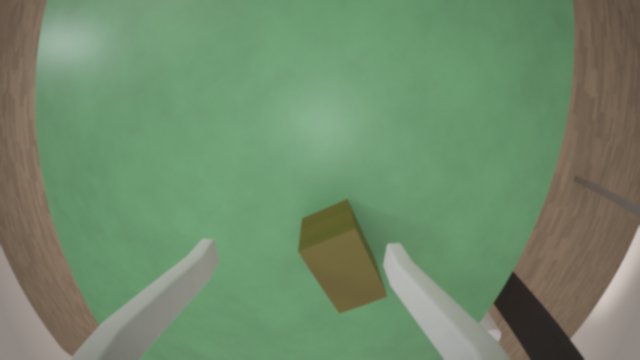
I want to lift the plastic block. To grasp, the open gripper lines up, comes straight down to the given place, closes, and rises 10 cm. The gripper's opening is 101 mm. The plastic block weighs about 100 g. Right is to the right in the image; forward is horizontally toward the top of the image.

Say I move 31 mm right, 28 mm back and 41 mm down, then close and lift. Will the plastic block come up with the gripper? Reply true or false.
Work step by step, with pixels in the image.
Open fingertips: (279, 252) and (406, 251)
Their height above the table: 15 mm
Way in: clear.
The fingers overlap it by 30 mm from their tips.
Width at the pads: 49 mm
Once gripped, the pads press on it about 10° from head-on.
Weight: about 100 g
Center of mass: (343, 257), 2 mm horizontally from the middle of where it's gripped
The pads can hold that.
Answer: true

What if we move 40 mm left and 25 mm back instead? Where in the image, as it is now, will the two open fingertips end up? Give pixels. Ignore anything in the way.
(174, 275) and (317, 288)

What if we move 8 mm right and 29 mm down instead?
(242, 228) and (386, 230)

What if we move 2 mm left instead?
(213, 251) and (381, 255)

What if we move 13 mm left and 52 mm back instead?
(216, 306) and (356, 313)
